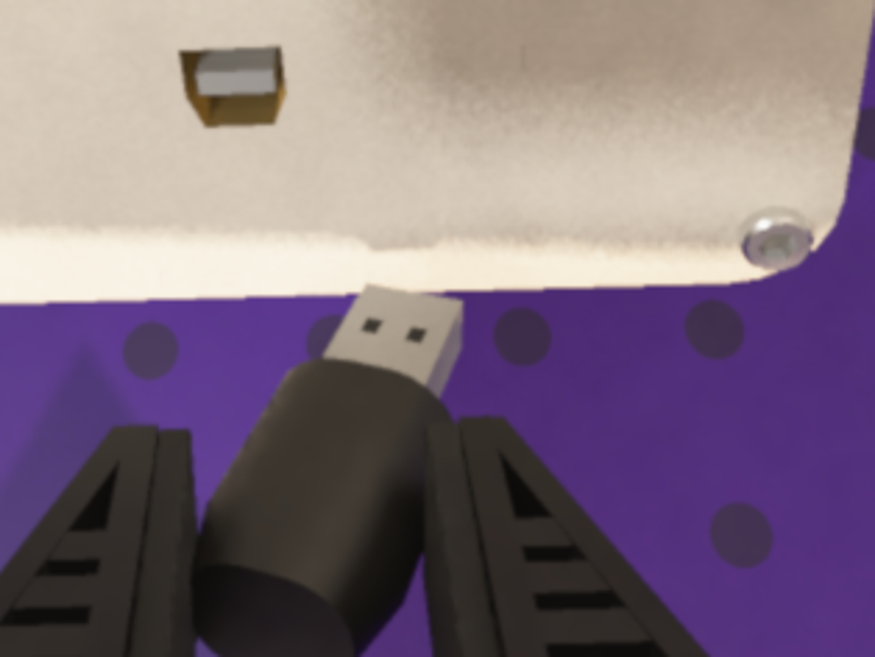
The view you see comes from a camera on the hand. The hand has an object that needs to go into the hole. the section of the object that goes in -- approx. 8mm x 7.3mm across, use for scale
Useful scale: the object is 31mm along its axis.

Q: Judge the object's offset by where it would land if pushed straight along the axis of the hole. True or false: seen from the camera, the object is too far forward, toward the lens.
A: False

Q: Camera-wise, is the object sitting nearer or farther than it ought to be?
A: farther

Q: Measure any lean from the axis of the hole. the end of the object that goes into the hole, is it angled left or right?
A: right

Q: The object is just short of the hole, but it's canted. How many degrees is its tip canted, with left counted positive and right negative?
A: -18°

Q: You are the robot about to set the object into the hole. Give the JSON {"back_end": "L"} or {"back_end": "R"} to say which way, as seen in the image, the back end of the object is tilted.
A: {"back_end": "L"}

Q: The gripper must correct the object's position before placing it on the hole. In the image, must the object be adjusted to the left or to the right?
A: To the left

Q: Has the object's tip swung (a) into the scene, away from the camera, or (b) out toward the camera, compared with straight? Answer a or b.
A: a

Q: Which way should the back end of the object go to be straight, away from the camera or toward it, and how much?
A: Away from the camera, 7 degrees.

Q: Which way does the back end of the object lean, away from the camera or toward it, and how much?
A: Toward the camera, 7 degrees.
